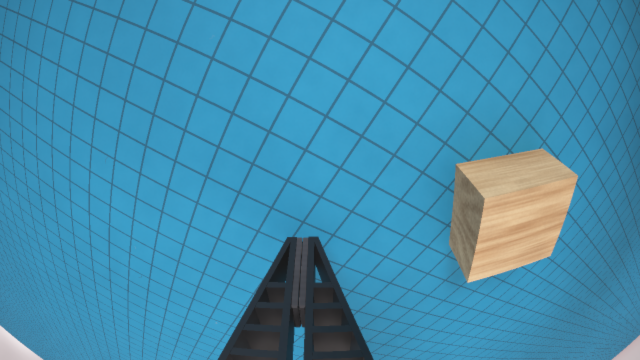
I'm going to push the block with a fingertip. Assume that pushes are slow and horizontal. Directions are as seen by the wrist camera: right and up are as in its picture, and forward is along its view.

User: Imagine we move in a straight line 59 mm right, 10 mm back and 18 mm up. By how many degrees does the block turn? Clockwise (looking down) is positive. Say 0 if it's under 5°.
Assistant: 15
